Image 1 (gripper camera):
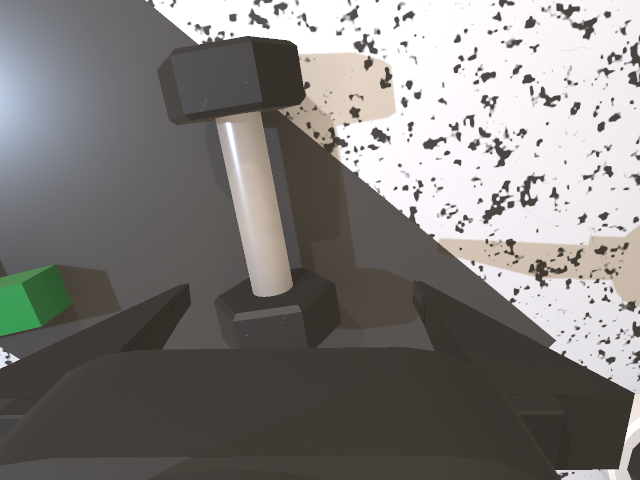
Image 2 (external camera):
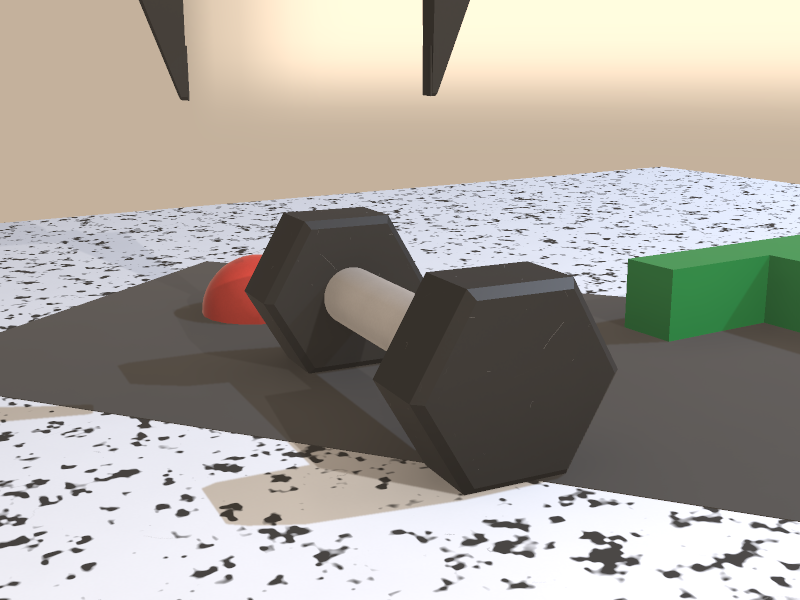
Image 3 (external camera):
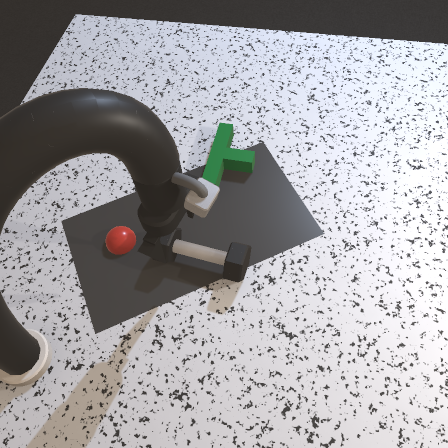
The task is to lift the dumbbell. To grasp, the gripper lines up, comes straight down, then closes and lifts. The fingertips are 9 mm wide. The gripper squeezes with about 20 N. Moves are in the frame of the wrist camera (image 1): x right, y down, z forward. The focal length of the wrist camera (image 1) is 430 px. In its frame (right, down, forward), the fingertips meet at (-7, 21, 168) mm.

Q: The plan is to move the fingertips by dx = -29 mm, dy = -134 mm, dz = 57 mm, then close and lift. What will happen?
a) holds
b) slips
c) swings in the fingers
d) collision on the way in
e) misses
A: e
